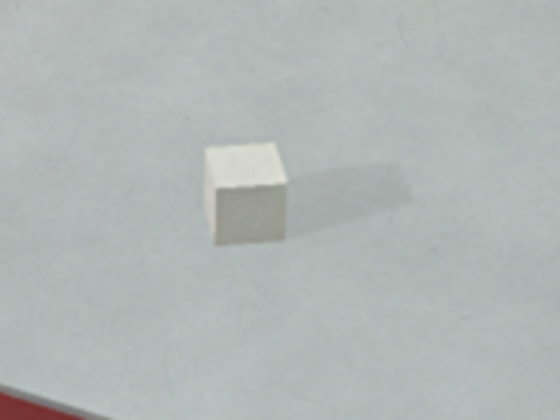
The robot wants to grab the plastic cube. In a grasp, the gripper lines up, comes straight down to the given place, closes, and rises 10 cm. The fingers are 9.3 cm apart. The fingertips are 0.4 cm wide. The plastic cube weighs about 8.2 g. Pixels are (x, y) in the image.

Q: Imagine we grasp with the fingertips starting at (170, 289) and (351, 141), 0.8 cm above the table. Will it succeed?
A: No.
